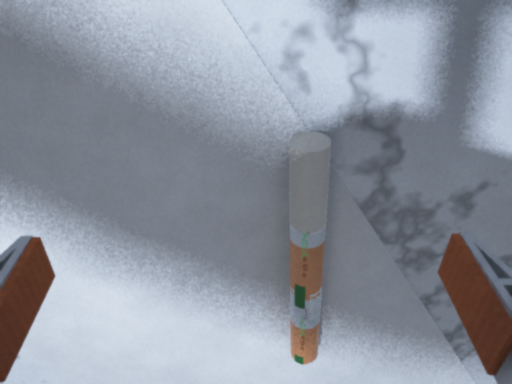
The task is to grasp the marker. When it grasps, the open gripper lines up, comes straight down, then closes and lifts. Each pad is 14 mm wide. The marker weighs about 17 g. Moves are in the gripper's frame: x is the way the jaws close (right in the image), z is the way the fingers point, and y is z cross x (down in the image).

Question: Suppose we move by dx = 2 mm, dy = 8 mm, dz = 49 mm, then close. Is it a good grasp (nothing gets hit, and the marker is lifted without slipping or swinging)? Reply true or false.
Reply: false

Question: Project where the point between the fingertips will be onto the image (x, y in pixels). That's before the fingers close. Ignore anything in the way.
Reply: (252, 172)

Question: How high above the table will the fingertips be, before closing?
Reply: 26 mm
